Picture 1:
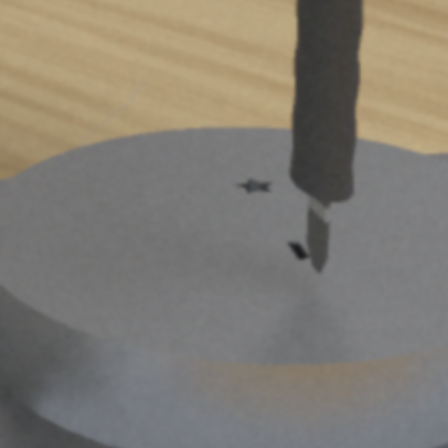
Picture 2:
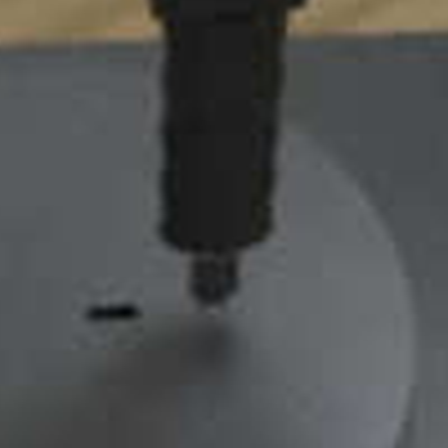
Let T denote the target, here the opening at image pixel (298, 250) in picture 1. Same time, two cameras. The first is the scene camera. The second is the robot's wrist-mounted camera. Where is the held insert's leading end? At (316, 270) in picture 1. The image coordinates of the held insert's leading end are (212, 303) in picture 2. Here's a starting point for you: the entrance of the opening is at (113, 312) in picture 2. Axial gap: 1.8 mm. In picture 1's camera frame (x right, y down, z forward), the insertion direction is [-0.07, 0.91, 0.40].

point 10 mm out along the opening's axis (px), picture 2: (103, 238)
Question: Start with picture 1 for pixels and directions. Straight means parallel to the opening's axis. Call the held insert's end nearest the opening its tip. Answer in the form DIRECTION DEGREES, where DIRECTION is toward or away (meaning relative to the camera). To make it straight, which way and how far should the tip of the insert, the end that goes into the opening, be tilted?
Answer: toward 5.2
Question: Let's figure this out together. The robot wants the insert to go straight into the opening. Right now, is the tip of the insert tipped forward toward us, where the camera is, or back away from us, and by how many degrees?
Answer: Back away from us, 5.2 degrees.
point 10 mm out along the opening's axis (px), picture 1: (303, 167)
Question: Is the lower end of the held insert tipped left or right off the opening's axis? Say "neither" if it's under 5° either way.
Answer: neither
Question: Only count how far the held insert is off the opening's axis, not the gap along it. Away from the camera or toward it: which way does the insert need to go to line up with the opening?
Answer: away
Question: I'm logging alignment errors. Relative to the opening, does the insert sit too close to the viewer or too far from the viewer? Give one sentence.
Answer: It sits too close to the viewer.
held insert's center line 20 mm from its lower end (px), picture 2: (219, 155)
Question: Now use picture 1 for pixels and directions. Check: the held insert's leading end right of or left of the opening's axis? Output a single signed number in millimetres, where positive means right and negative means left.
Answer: 2.1
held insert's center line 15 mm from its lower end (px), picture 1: (323, 144)
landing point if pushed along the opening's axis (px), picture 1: (316, 285)
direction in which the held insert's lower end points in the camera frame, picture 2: [-0.02, 0.76, 0.65]
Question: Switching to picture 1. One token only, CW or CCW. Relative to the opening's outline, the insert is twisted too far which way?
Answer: CCW
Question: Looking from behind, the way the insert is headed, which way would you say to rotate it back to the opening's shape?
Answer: Clockwise.
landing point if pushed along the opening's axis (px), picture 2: (213, 316)
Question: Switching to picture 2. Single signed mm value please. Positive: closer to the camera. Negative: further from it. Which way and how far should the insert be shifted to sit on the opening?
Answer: -1.7
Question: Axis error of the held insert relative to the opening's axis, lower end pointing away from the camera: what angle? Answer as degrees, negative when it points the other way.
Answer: 2.8
